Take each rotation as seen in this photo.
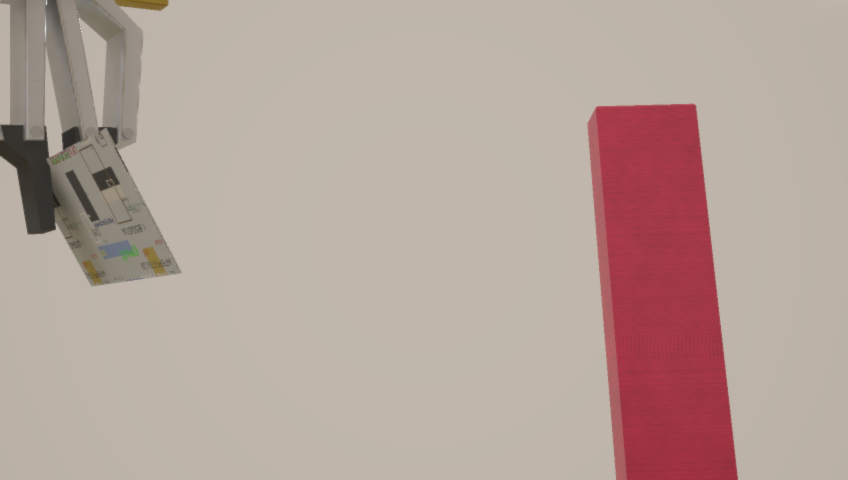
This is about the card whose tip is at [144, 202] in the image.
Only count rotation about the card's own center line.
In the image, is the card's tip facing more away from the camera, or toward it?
Toward
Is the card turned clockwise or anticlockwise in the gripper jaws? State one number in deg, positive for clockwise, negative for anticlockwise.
-24
